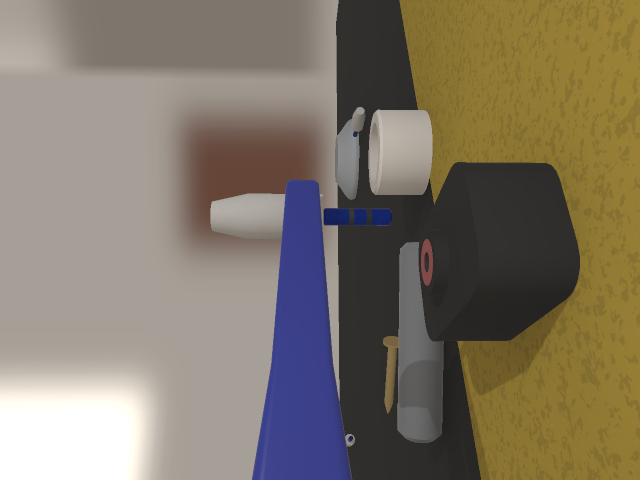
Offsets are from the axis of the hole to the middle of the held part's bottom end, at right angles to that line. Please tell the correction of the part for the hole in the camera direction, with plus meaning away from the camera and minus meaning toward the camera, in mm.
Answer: +1.4 mm

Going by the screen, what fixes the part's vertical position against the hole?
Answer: Bring it lower

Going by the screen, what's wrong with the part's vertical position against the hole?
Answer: It's high
